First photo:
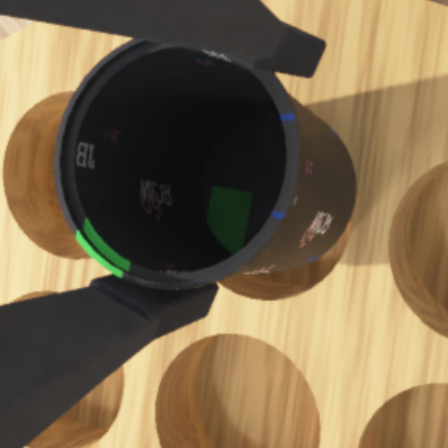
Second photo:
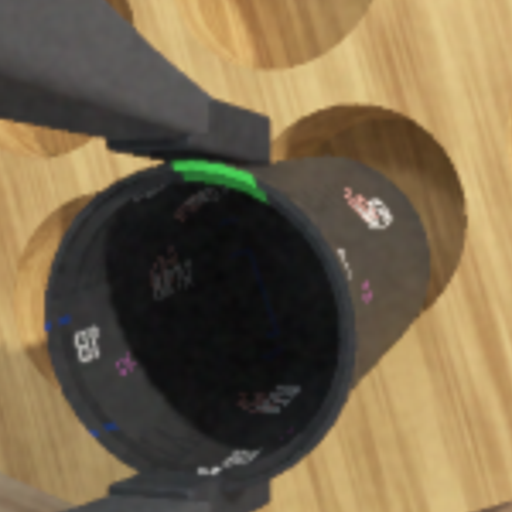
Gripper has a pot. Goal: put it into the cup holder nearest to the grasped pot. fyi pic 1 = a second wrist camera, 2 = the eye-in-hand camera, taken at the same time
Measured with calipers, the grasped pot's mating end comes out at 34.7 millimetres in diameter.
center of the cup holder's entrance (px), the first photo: [264, 210]
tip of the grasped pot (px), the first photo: [275, 188]
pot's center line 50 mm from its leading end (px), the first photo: [187, 161]
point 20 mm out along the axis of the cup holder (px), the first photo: [230, 218]
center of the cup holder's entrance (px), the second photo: [350, 221]
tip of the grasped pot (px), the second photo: [326, 262]
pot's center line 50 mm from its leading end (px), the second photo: [213, 320]
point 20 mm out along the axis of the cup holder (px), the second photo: [312, 217]
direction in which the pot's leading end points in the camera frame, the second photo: [0.32, -0.18, 0.93]
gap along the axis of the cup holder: 6 mm
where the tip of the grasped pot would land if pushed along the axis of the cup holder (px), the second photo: [337, 262]
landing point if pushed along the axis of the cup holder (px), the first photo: [285, 186]

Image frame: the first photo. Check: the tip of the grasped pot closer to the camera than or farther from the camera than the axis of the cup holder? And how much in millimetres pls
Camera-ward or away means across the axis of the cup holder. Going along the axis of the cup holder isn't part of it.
closer, 6 mm

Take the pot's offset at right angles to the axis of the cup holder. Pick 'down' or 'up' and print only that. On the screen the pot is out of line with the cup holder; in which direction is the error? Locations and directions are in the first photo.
up

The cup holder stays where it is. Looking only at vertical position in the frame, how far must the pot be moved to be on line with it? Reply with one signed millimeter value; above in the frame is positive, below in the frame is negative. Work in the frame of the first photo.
-4 mm

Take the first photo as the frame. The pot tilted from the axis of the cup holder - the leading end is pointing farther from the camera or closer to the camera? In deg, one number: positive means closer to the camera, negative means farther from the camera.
-4.2

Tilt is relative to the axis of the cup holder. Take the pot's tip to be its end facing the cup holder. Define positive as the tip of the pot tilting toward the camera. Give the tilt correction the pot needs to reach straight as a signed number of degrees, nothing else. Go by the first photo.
4.2

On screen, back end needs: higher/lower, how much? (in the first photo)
Lower, 7.5°

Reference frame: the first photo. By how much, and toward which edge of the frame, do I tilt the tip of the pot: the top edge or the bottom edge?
7.5° toward the top edge

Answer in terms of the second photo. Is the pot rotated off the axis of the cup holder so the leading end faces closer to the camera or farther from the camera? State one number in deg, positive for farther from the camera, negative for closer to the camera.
1.7

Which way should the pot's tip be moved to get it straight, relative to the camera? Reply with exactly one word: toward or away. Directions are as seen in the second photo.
toward
